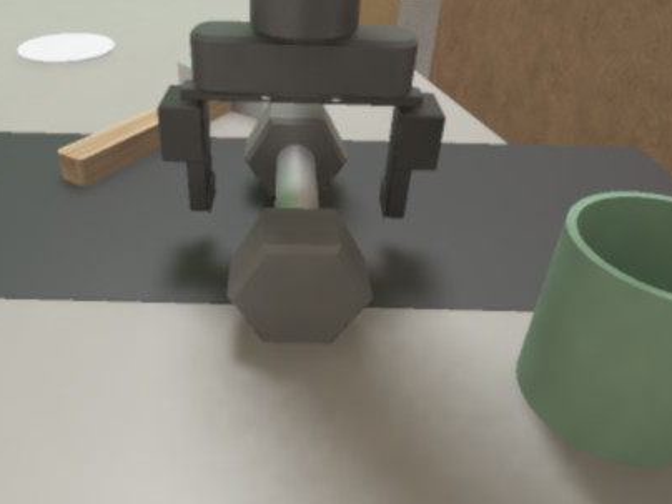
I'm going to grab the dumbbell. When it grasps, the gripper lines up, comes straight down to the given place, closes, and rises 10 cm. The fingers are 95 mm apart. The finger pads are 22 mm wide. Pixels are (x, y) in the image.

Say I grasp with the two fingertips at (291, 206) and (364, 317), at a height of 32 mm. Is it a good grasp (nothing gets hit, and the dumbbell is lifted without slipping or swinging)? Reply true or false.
false
